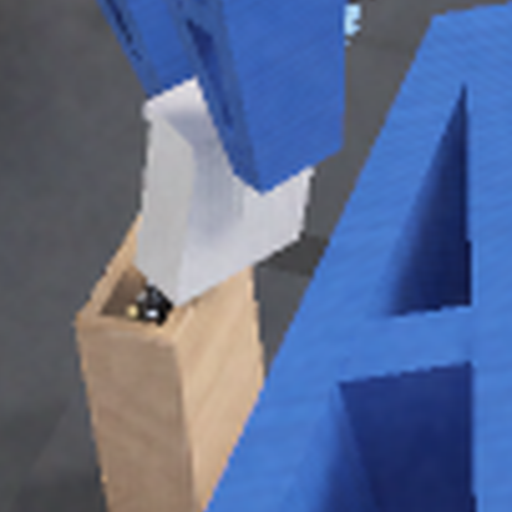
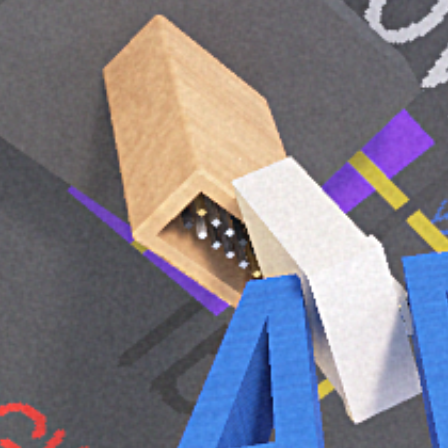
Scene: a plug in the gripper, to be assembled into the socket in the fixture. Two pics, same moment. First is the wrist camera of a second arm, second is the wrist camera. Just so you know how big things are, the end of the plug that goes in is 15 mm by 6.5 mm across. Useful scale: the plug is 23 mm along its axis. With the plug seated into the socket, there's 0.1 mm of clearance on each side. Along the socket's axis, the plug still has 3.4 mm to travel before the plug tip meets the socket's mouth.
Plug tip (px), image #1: (217,253)
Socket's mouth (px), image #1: (161,266)
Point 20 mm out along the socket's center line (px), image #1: (139,117)
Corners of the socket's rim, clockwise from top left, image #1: (159,209), (222,220), (163,326), (97,314)
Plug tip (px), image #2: (280,230)
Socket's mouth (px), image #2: (232,251)
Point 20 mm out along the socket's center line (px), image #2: (264,369)
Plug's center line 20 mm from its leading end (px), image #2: (353,318)
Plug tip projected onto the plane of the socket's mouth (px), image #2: (274,212)
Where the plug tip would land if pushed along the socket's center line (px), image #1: (220,277)
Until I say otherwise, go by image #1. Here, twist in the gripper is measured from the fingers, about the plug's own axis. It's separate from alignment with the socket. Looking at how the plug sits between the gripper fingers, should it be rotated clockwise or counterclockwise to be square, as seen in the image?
Clockwise
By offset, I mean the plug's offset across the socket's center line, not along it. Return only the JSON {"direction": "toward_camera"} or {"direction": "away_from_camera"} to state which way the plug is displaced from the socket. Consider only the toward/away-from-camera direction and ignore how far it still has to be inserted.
{"direction": "toward_camera"}
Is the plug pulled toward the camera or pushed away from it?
pulled
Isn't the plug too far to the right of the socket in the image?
Yes
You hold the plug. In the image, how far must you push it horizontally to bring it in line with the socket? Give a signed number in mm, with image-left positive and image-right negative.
+5 mm
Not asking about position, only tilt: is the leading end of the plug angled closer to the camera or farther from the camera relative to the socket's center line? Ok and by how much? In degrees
Farther, 6°
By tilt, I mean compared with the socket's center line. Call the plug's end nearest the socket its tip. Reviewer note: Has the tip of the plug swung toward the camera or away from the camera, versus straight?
The tip has swung 6° away from the camera.
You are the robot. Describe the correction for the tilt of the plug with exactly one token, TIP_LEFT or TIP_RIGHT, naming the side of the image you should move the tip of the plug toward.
TIP_RIGHT
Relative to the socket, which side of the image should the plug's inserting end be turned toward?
Right
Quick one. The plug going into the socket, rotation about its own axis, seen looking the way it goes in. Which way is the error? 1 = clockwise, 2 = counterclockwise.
1
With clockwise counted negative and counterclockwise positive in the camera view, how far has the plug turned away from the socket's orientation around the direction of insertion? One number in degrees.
-31°
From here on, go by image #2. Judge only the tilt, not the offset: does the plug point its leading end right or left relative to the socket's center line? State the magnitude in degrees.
Left, 11°
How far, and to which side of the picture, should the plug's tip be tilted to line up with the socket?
11° to the right
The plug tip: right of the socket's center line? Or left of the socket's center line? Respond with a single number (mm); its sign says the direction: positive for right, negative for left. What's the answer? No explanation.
5
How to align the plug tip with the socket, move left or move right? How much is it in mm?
Left, 5 mm
